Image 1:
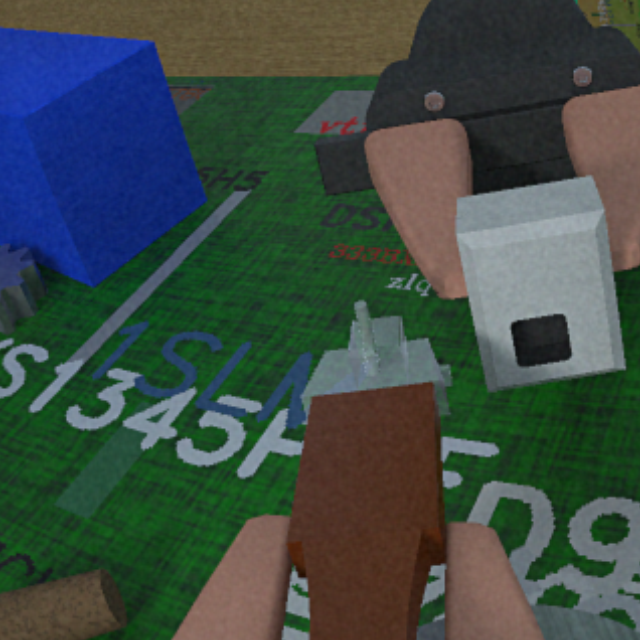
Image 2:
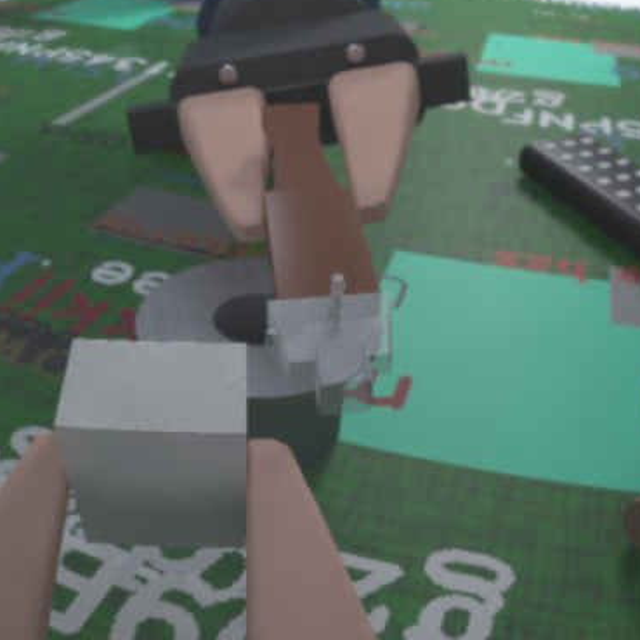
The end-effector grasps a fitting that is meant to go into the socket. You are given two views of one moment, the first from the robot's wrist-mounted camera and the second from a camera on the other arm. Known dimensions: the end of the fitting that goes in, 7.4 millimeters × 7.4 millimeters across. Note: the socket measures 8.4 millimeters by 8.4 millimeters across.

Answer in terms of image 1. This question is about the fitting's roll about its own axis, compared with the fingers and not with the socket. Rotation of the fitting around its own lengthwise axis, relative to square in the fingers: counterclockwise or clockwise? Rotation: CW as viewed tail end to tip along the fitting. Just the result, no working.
Counterclockwise

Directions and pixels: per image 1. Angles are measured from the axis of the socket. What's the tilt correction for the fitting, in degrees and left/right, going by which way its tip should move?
3° right

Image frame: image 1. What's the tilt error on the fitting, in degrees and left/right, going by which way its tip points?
3° left

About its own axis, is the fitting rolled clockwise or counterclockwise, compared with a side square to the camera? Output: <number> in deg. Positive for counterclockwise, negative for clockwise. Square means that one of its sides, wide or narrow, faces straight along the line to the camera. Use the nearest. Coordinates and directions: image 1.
14

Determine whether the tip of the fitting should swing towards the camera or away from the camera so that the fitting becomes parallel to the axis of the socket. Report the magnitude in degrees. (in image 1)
0°
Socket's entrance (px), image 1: (541, 340)
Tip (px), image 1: (380, 338)
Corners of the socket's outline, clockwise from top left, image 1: (509, 321), (565, 312), (573, 359), (518, 368)
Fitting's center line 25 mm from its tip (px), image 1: (374, 436)
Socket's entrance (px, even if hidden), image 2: (177, 421)
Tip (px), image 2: (346, 398)
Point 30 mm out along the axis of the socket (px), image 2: (188, 283)
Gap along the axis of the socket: 0.3 mm
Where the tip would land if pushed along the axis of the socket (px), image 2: (346, 400)
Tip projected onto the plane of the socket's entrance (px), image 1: (380, 337)

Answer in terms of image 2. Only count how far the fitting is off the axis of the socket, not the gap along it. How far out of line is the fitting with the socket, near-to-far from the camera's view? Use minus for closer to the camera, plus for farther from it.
-4.0 mm

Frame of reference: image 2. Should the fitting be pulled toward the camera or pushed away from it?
pushed
